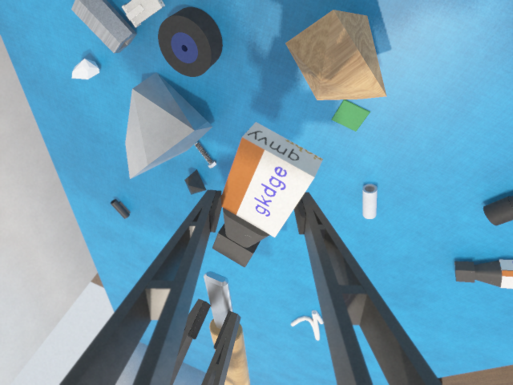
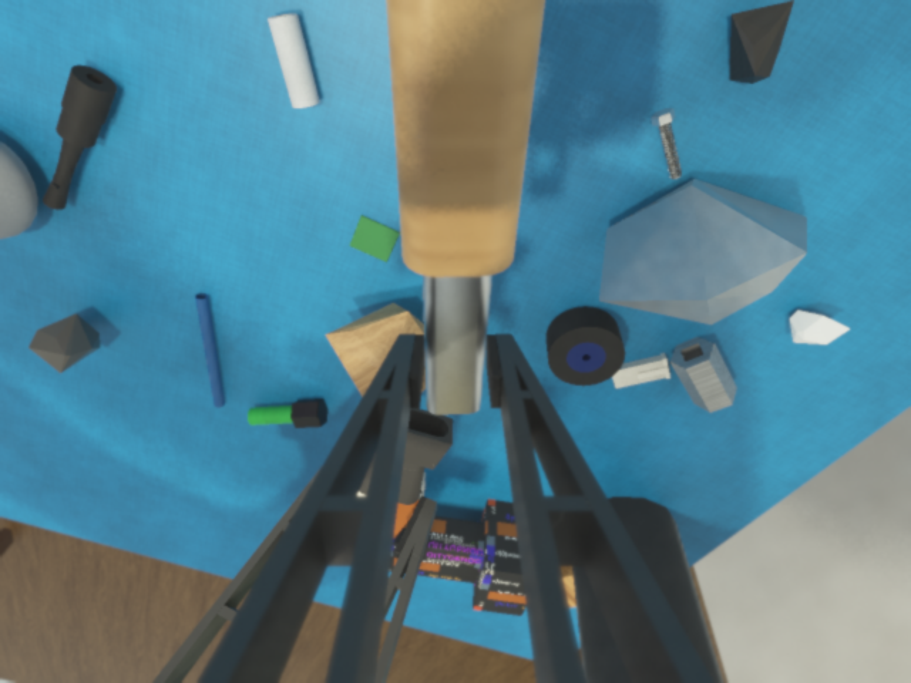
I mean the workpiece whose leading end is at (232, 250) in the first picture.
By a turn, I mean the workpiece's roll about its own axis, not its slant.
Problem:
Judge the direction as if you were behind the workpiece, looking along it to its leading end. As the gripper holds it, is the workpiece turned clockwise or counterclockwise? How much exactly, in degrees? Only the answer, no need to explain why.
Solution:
23 degrees clockwise

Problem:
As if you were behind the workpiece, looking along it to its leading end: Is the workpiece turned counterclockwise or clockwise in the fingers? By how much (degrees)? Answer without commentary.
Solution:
23 degrees clockwise

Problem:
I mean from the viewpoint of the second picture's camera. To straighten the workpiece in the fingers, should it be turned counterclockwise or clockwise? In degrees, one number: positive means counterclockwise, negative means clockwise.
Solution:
-23

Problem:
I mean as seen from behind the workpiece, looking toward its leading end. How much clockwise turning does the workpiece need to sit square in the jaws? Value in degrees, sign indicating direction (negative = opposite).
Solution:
-23
